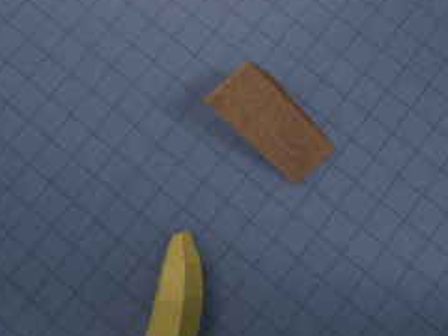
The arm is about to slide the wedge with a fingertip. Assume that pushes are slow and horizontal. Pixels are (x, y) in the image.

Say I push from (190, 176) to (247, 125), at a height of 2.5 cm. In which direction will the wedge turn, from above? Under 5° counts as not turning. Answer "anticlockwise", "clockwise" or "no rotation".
no rotation
